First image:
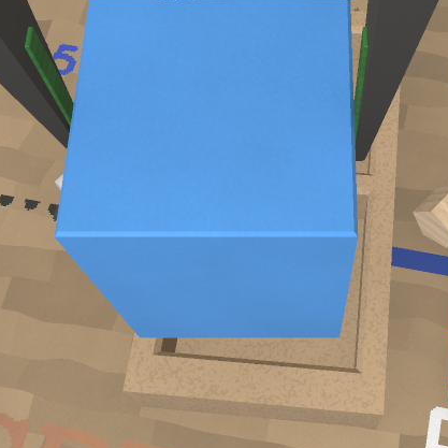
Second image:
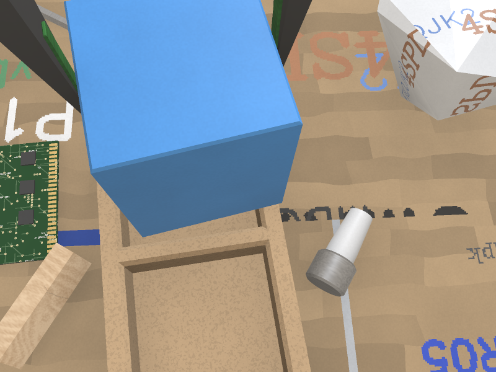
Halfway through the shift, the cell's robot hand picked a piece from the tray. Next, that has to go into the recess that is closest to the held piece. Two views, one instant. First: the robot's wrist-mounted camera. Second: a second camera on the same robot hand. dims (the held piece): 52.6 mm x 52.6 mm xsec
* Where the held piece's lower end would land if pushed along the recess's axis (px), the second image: (199, 168)
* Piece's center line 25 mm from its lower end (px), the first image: (234, 205)
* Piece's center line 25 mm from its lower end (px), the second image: (191, 127)
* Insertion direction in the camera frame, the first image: [0.02, 0.37, 0.93]
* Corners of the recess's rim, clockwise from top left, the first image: (190, 178), (368, 192), (356, 367), (159, 349)
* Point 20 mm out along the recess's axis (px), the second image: (179, 151)
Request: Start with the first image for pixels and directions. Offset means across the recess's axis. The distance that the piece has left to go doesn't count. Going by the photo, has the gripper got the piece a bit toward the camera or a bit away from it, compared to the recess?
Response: A bit away from the camera, 2.1 mm.
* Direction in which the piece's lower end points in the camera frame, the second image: [0.00, 0.35, 0.94]
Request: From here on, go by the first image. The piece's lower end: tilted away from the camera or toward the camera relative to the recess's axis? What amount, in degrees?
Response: 1.3 degrees away
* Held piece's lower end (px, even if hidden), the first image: (243, 247)
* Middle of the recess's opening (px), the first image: (268, 267)
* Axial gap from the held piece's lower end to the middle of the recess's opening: 12.5 mm
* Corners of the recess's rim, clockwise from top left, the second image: (112, 119), (240, 102), (262, 225), (121, 246)
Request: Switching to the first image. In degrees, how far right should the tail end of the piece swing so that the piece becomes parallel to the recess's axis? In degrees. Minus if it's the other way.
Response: -0.7
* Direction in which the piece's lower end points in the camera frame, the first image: [0.00, 0.35, 0.94]
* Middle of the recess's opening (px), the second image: (184, 170)
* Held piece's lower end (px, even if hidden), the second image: (197, 157)
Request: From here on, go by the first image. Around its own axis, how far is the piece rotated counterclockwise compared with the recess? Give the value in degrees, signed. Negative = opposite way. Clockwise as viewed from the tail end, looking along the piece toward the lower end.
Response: 5.4
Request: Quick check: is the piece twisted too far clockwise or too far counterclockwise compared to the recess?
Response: counterclockwise
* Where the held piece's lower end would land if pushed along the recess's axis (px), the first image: (247, 265)
